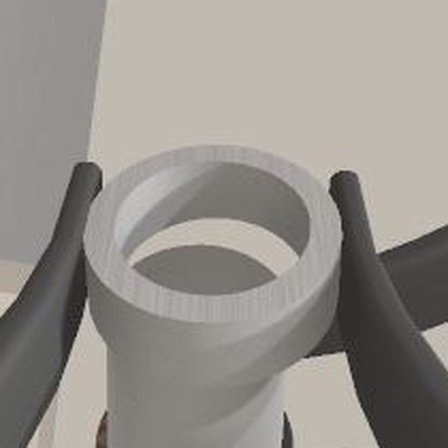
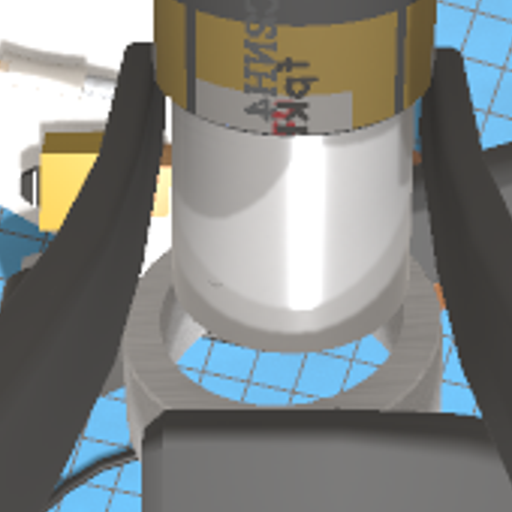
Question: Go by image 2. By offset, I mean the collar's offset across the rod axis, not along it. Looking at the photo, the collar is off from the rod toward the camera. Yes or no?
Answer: Yes
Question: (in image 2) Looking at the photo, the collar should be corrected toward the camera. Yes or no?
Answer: No
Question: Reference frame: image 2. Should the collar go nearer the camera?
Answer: No
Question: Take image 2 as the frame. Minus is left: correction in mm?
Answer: 0.9 mm
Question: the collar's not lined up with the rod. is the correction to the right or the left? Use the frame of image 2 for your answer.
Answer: to the right
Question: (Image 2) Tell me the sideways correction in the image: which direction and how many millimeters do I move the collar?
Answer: Right, 0.9 mm
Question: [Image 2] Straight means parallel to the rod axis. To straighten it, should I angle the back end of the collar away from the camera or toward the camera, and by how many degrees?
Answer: Toward the camera, 2 degrees
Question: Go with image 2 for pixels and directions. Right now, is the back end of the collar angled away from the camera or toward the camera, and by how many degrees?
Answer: Away from the camera, 2 degrees
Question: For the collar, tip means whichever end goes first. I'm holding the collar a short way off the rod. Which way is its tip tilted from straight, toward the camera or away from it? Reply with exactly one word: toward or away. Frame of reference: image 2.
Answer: toward
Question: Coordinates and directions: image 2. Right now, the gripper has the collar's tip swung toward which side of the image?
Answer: Left
